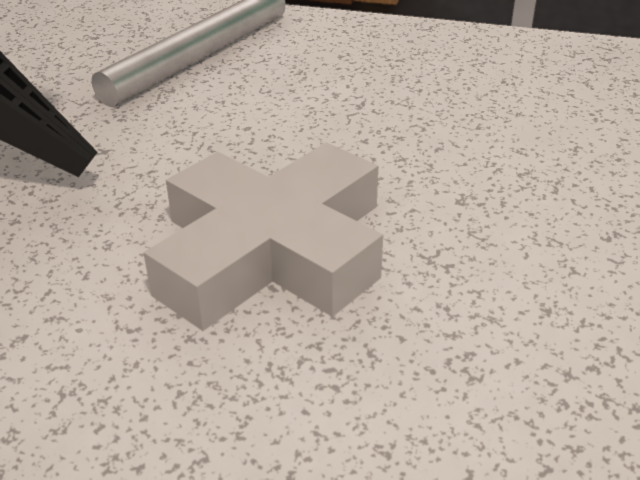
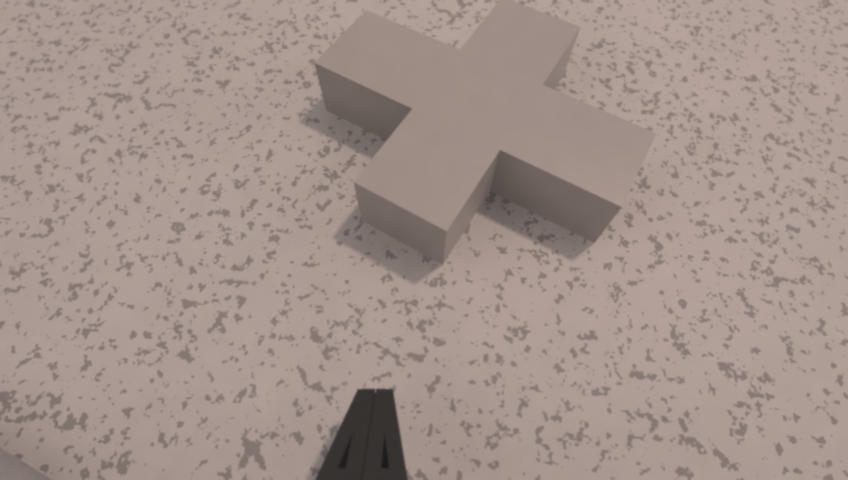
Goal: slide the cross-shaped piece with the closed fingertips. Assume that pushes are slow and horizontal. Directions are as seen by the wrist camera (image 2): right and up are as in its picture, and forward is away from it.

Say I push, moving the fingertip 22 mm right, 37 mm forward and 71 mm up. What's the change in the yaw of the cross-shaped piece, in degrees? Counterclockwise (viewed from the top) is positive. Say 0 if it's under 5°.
0
